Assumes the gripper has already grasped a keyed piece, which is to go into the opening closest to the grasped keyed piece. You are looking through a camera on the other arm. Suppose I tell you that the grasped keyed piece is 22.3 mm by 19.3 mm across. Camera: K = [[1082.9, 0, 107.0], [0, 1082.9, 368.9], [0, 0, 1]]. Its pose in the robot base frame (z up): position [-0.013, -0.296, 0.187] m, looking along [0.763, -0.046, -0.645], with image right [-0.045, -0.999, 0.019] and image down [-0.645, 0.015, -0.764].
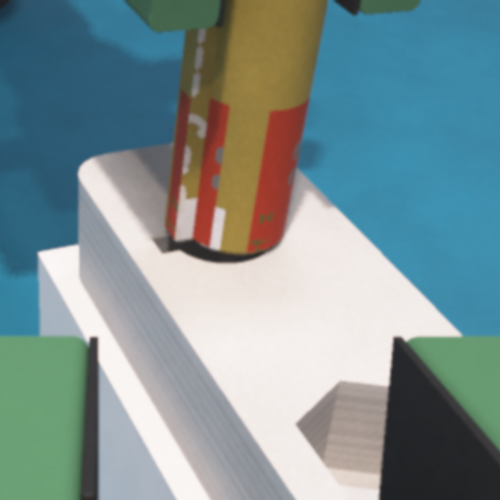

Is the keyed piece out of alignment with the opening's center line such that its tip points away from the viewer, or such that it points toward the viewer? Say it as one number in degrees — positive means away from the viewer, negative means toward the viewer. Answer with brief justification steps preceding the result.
If it were straight, the keyed piece would be seen about 58° from end-on
It's seen about 59° from end-on
Its top leans 59 - 58 = 1° away from the viewer, so its tip points toward the viewer
=> -1
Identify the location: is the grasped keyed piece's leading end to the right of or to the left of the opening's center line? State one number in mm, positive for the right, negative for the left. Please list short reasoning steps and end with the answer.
Tip at (231, 229), opening at (221, 233)
Gap along the axis ≈ 0.5 mm
Pushed straight in, it lands at (231, 231)
Its miss has a component of 10.2 px to the right
Scale that way ≈ 5.4 px/mm
Offset = 10.2 / 5.4 = 1.9 mm
=> 1.9
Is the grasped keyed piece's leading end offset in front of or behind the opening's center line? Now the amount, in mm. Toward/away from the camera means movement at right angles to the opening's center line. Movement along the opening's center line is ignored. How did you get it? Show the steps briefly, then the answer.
Tip at (231, 229), opening at (221, 233)
Gap along the axis ≈ 0.5 mm
Pushed straight in, it lands at (231, 231)
Its miss has a component of 2.1 px away from the viewer
Scale that way ≈ 2.92 px/mm
Offset = 2.1 / 2.92 = 0.7 mm
=> behind, 0.7 mm
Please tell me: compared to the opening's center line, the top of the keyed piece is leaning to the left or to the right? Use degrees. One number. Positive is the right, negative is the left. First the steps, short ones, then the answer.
Tip at (231, 229)
30 mm back along its center line: (255, 77)
If it were straight, that would be at (248, 78)
The difference has a component of 6.8 px to the right
At about 5.98 px/mm, that's 6.8 / 5.98 = 1.1 mm
Its top leans asin(1.1 / 30) = 2° that way, so its tip points to the left
=> 2
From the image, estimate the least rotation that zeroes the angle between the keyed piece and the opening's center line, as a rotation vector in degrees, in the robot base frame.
[-2, -1, 0]
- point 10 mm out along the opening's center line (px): (225, 186)
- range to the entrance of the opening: 20.4 cm
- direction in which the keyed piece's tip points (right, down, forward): [-0.06, 0.77, 0.63]
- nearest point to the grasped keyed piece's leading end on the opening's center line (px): (221, 230)
